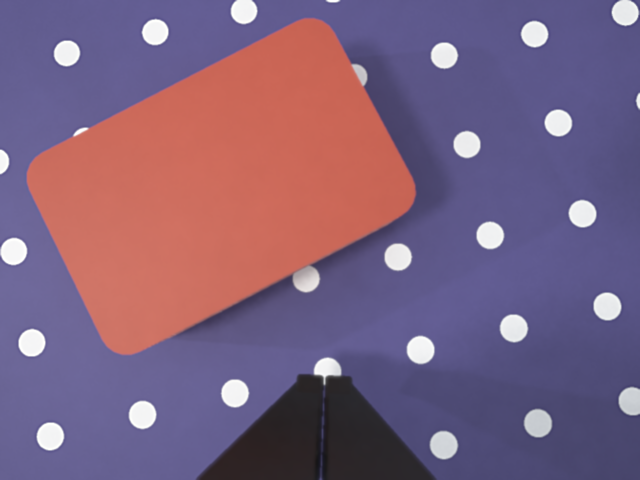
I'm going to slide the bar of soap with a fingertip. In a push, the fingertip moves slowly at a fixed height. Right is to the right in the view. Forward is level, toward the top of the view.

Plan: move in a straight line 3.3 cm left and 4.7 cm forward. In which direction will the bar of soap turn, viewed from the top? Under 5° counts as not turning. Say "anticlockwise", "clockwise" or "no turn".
clockwise

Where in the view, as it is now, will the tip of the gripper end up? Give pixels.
[199, 206]

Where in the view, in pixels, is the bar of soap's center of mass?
[230, 191]
